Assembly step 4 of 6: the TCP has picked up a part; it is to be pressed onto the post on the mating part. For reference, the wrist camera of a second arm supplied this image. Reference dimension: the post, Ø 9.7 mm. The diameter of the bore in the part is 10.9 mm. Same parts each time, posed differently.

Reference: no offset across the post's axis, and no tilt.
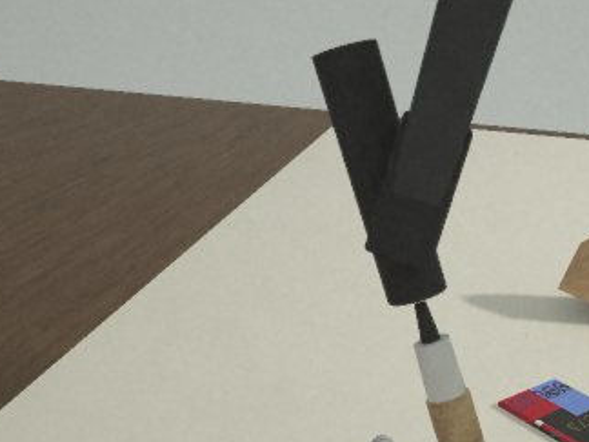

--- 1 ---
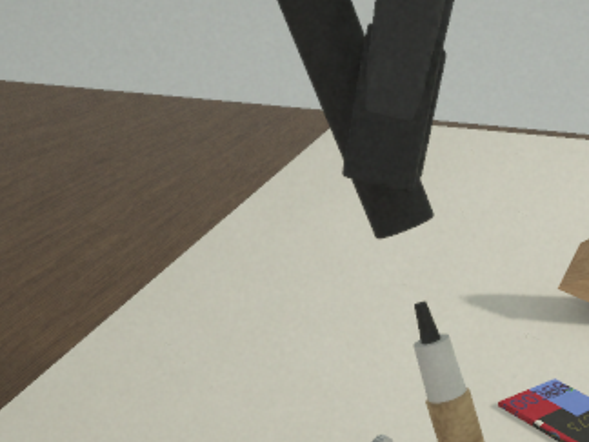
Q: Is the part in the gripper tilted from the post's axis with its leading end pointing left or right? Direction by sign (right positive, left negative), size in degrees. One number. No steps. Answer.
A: 5.5
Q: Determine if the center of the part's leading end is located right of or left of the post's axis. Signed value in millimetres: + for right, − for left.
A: 2
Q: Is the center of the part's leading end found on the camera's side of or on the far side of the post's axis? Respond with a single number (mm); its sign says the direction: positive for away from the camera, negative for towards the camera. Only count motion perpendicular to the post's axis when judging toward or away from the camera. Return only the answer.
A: -1
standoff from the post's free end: 18 mm

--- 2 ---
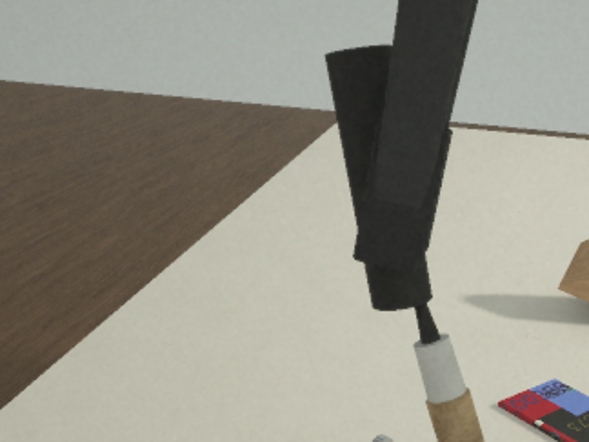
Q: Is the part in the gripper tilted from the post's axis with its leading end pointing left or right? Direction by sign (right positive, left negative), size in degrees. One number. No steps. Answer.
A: -6.9
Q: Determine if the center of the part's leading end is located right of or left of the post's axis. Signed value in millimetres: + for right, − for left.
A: -4
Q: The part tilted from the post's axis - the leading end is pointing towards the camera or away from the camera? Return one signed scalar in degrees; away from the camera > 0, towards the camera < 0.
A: 1.2
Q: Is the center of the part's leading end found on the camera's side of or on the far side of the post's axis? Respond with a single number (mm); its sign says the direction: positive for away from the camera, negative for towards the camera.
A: 1
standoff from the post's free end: 1 mm

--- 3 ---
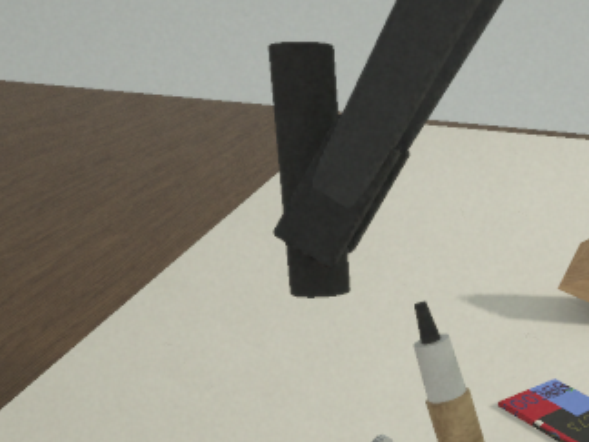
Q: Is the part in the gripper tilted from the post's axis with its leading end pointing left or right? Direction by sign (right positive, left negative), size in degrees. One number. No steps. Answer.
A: -13.9
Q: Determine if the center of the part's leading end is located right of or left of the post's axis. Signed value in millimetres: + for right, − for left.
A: -21
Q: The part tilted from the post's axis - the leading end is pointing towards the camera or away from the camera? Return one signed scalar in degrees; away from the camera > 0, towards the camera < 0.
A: -0.9
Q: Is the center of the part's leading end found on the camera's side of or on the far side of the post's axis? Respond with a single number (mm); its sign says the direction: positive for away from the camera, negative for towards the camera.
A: 10
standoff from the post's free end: 7 mm

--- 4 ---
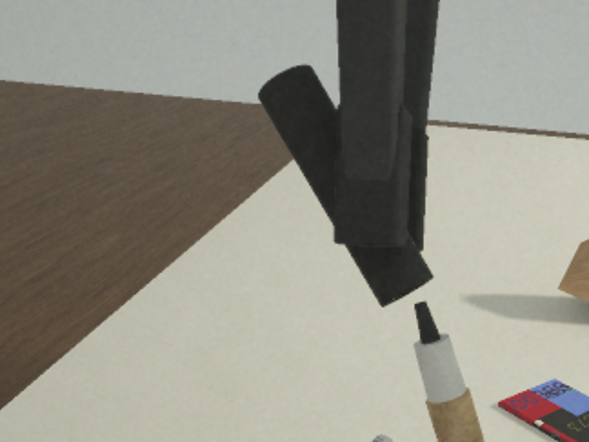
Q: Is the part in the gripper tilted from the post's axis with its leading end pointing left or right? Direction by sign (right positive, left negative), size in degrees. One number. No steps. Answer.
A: 13.7
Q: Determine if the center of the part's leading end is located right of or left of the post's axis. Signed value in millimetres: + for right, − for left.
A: -2
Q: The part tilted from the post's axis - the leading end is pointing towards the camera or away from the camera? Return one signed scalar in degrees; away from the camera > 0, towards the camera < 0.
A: -15.0
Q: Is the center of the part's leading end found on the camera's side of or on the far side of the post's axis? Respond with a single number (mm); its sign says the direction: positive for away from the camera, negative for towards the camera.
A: 1
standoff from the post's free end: 3 mm

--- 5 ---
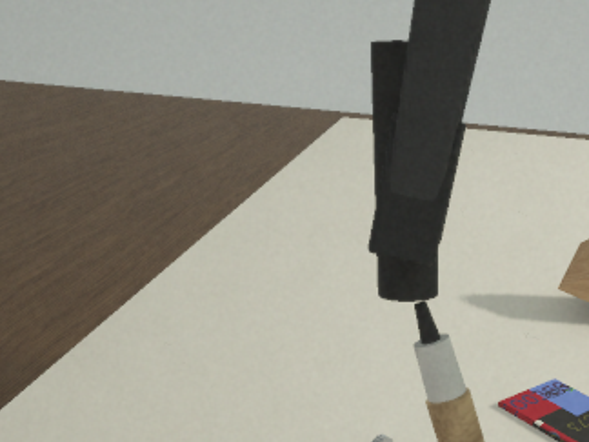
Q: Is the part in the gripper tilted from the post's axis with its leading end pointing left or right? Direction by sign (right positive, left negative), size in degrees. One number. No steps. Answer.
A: -15.5
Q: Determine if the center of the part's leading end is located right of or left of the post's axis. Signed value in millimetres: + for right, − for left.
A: -2
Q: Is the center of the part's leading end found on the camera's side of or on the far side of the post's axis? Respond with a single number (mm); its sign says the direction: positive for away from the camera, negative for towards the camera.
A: 3
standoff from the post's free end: 2 mm

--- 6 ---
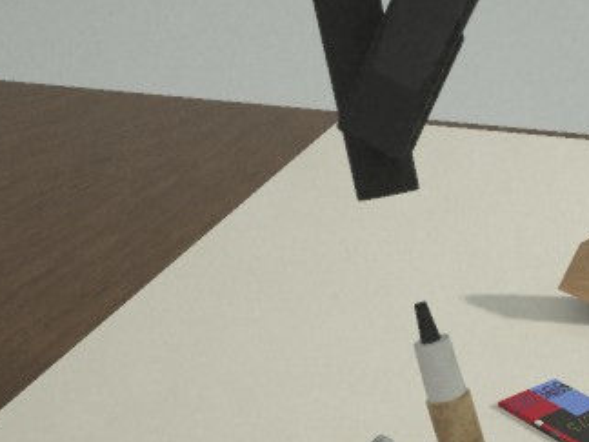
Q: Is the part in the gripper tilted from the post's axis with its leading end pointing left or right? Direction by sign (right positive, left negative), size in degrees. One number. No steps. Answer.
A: -4.6
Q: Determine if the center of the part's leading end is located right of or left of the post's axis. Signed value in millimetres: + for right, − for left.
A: 0
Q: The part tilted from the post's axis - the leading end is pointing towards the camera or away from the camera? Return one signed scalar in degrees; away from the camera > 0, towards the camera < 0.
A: -3.0
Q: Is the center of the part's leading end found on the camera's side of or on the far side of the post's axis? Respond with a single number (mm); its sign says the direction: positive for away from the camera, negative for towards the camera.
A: 2
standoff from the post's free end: 25 mm
